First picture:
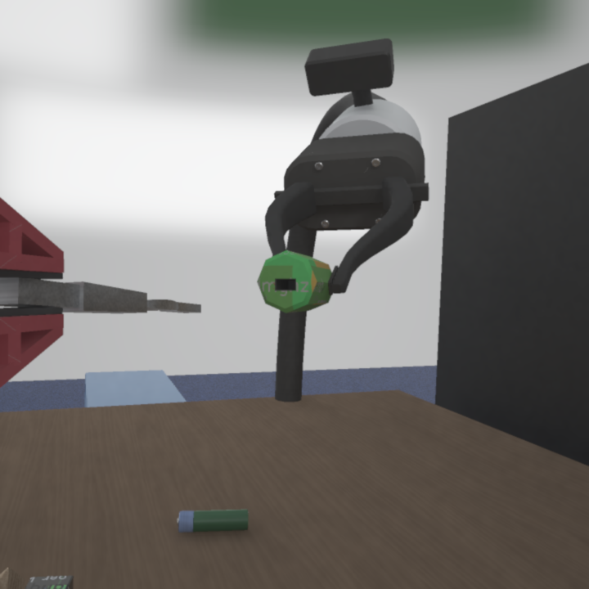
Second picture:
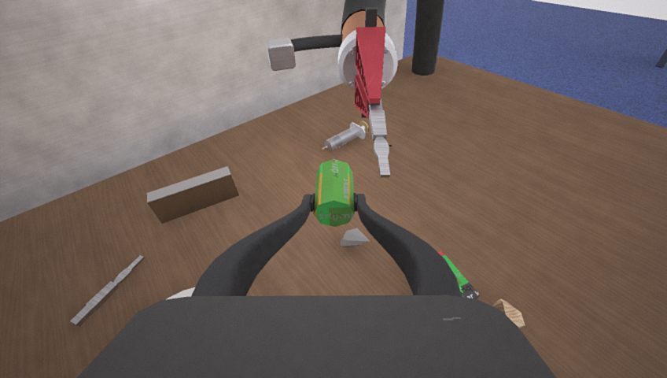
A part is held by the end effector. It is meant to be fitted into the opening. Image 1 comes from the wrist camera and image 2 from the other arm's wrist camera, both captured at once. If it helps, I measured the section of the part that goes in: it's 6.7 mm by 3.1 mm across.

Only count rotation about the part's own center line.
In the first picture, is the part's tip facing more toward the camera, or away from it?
away
